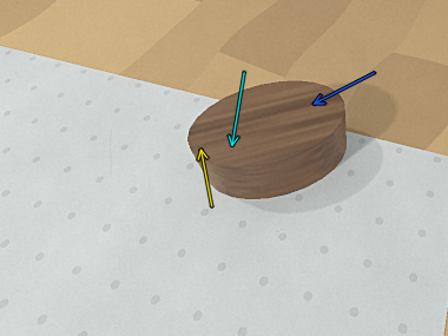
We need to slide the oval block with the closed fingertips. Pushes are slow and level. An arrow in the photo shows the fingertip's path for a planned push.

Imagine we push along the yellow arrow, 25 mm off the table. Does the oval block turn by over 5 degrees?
Yes

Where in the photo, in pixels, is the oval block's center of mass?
(273, 138)

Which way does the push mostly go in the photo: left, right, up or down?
up

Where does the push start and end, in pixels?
From (211, 206) to (201, 149)
